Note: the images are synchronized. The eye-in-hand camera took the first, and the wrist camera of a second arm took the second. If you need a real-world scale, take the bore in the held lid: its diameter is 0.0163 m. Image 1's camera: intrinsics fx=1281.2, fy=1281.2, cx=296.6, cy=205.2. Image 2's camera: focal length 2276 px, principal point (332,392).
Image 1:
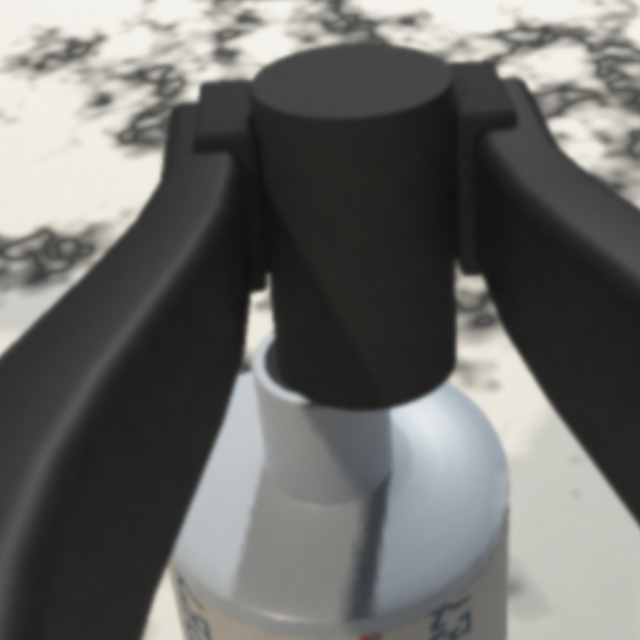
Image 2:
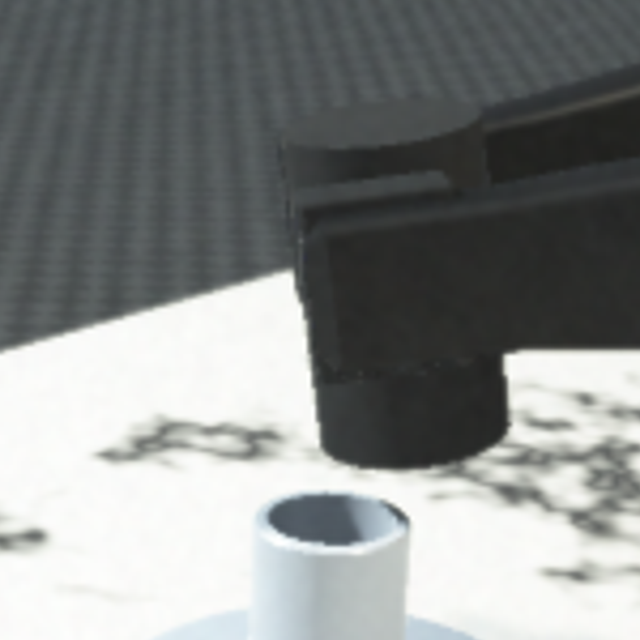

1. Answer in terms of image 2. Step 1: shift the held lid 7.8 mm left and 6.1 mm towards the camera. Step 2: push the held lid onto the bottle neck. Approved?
Not yet. Swing the held lid's upper end 9° right, pivoting on its bottom. Then make that move, and guide it straight on.
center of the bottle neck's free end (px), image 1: (319,356)
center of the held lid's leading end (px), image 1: (366,359)
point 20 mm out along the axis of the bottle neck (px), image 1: (305,217)
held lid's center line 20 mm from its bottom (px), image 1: (357,190)
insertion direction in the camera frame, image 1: [0.08, 0.81, 0.59]
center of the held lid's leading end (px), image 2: (415,435)
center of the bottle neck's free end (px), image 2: (332,519)
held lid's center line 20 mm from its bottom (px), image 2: (394,242)
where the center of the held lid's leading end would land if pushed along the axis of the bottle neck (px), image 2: (411,499)
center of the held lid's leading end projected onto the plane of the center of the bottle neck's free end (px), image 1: (369,405)

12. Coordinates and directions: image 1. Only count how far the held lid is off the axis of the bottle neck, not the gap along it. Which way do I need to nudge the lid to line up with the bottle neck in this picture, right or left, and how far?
Left, 5.2 mm

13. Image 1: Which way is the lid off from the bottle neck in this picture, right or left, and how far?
Right, 5.2 mm

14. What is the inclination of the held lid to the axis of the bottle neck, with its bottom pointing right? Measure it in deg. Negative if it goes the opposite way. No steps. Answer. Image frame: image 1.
-1

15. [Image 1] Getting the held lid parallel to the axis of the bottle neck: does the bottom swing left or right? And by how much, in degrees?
1° right
